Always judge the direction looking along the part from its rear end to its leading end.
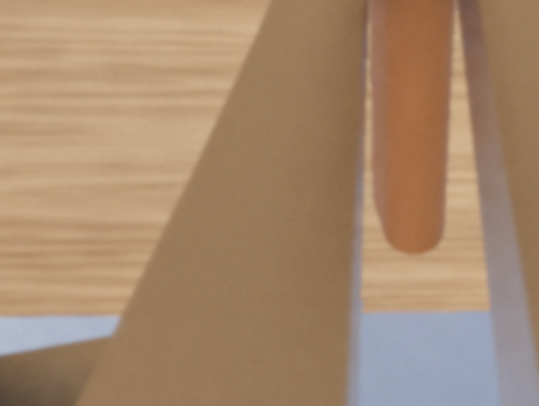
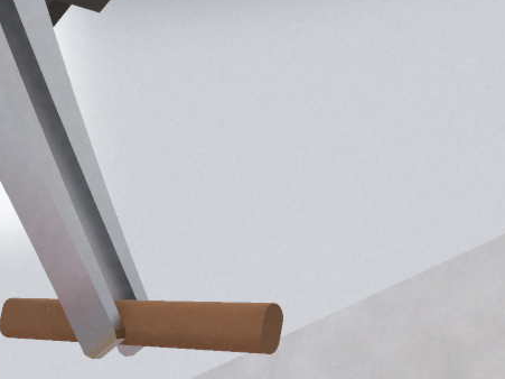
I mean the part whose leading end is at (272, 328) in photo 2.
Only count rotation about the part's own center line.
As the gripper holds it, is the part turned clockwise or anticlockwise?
anticlockwise
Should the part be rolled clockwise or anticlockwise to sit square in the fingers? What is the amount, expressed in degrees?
16.4° clockwise
